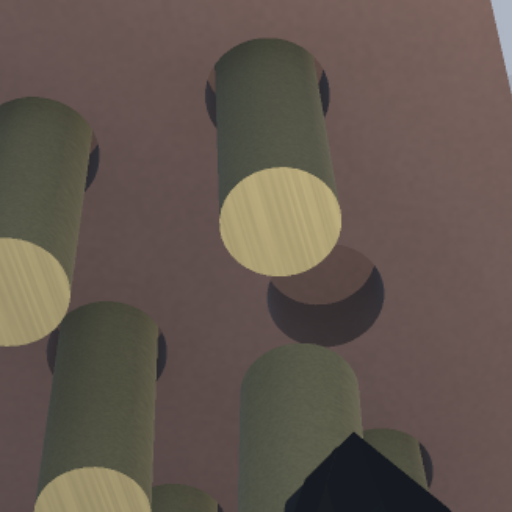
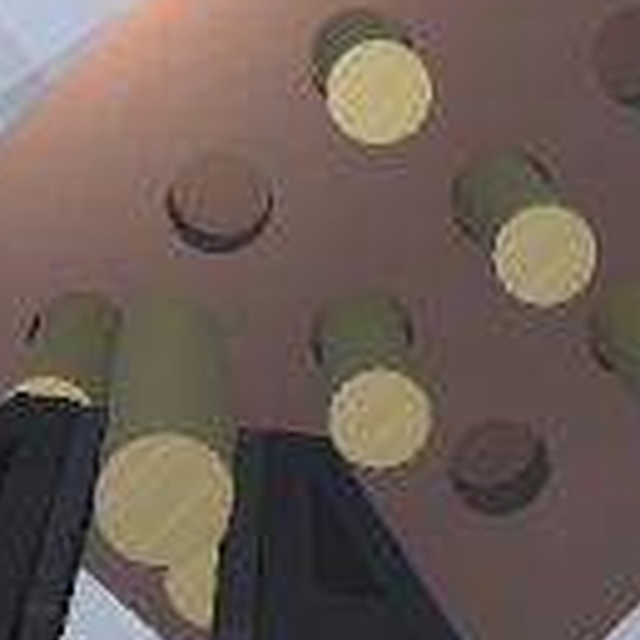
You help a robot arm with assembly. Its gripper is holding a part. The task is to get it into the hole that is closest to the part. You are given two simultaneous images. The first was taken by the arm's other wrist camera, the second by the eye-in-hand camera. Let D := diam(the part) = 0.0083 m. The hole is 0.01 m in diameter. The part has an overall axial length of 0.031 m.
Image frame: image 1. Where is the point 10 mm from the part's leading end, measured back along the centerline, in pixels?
x=302, y=477

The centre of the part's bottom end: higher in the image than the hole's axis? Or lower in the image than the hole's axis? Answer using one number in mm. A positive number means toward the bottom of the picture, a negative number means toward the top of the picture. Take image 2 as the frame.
6.1

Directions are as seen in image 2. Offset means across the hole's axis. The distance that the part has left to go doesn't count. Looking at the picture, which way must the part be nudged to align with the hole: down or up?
Up

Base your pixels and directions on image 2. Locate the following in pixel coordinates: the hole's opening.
x=219, y=202

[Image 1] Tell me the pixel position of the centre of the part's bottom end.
x=299, y=393

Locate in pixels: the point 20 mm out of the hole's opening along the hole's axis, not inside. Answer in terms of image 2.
x=213, y=250

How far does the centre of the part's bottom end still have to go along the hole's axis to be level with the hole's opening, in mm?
25.6 mm

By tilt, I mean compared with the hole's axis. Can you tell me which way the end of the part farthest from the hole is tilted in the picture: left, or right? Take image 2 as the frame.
Right

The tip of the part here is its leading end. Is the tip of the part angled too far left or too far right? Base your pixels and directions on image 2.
Too far left

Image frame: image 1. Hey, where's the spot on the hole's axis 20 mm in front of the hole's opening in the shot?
x=343, y=420

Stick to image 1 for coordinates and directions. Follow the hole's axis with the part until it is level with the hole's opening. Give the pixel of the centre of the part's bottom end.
x=283, y=234

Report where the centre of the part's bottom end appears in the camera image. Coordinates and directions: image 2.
x=170, y=343

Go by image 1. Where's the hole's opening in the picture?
x=325, y=296

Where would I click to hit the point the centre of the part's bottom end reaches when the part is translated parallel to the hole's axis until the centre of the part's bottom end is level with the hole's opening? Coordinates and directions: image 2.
x=185, y=265

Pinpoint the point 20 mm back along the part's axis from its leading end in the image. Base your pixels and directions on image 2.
x=167, y=432

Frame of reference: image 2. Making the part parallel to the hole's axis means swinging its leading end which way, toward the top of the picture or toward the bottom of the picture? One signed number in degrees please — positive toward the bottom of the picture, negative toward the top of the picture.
1
